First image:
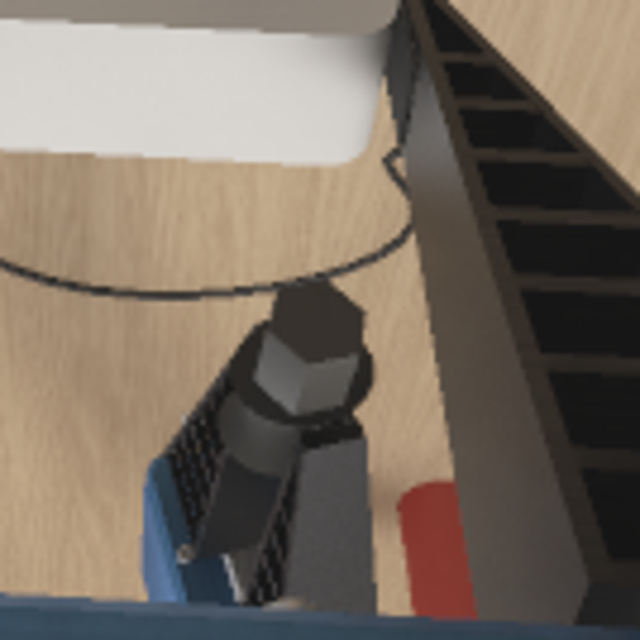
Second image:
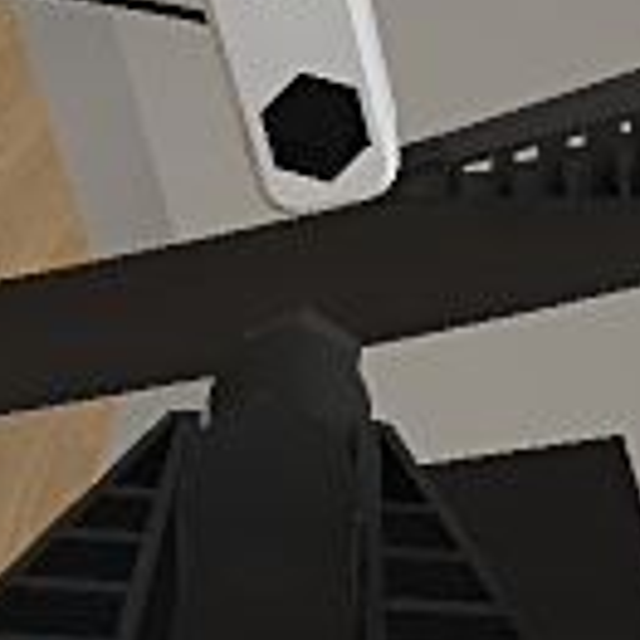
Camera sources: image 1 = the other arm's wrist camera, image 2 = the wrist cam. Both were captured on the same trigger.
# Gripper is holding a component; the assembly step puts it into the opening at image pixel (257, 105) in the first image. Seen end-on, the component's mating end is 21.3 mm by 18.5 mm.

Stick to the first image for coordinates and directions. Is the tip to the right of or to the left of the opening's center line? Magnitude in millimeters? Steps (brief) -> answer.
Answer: Tip at (317, 320), opening at (257, 105)
Gap along the axis ≈ 64.0 mm
Pushed straight in, it lands at (363, 91)
Its miss has a component of 103.2 px to the right
Scale that way ≈ 6.27 px/mm
Offset = 103.2 / 6.27 = 16.5 mm
Answer: right, 16.5 mm

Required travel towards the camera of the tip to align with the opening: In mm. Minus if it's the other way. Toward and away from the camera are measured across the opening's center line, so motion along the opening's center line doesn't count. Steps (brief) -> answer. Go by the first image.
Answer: The first image: tip at (317, 320), opening at (257, 105)
The second image: tip at (302, 364), opening at (315, 128)
Let g be the gap along the axis, d the offset away from the first image's camera, and s the offset to the right in the first image
s ≈ 16.4 mm
In the first image it looks 40.4 mm out along the axis: 0.7 g - 0.71 d + 0.04 s = 40.4
In the second image it looks 2.2 mm across the axis (right is positive): -0.86 d + 0.51 s = 2.2
Solving: g = 64.0 mm, d = 7.2 mm
Answer: 7.2

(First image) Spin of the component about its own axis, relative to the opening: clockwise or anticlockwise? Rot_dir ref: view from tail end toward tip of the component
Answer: clockwise
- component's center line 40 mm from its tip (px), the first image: (288, 418)
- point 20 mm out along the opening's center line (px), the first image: (247, 187)
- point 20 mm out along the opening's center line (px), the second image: (311, 163)
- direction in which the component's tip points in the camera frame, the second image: [0.11, -0.53, 0.84]
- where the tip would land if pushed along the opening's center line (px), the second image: (316, 216)
